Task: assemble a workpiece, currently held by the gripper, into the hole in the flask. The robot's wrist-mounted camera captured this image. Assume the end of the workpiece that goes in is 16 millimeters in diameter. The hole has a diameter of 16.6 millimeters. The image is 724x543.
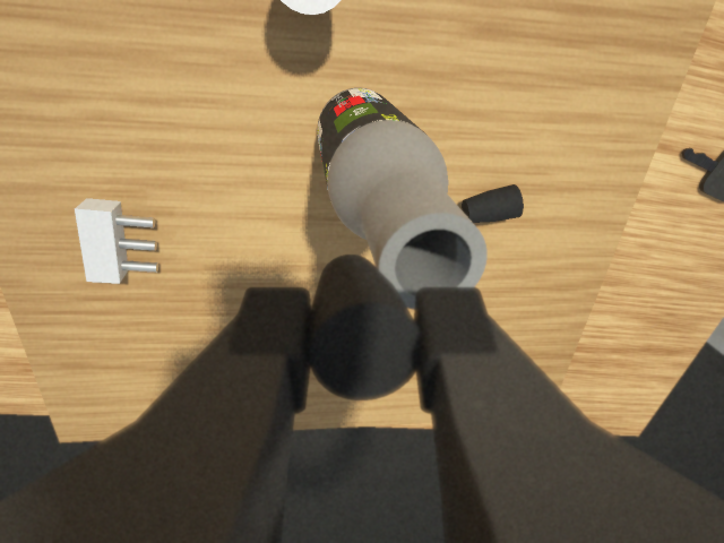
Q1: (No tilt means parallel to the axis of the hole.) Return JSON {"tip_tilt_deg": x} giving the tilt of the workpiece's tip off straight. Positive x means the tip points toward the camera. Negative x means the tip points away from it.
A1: {"tip_tilt_deg": -7}
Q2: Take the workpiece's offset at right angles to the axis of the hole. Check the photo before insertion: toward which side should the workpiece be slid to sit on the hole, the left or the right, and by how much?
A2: The right, 17.5 mm
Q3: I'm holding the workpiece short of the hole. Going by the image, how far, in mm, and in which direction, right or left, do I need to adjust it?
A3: 17.5 mm, right
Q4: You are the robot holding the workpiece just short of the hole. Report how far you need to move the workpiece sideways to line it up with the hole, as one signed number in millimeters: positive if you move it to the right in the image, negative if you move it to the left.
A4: +17.5 mm
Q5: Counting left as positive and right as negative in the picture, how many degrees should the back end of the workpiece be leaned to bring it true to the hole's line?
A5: 2°
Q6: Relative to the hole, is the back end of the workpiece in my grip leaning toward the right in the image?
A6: Yes
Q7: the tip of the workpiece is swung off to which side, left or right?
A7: left
